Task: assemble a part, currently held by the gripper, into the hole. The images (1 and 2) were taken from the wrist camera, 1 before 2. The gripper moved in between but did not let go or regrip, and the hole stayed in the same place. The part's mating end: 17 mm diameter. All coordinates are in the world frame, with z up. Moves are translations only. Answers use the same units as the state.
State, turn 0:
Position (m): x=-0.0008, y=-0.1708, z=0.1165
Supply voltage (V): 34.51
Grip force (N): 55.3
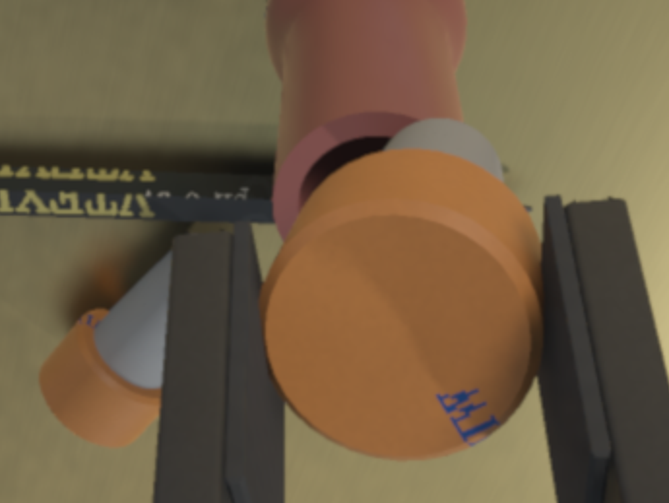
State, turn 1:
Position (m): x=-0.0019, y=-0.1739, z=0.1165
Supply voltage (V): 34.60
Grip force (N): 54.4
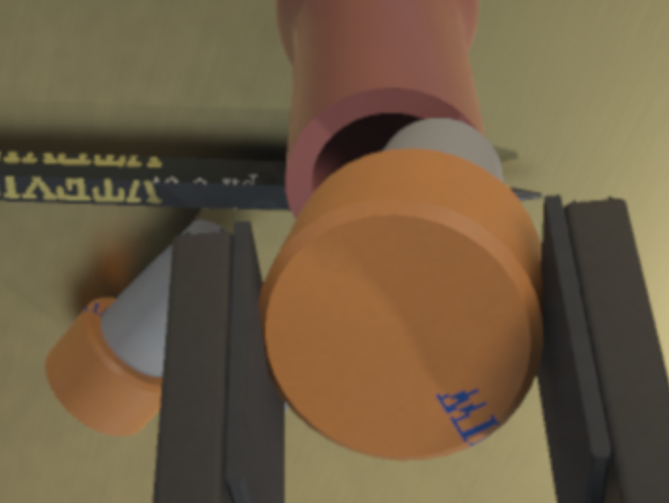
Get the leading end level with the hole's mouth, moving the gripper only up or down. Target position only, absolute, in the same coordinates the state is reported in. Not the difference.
x=-0.0019, y=-0.1739, z=0.1129
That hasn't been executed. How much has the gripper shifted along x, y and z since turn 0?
x=-0.0011, y=-0.0031, z=0.0000
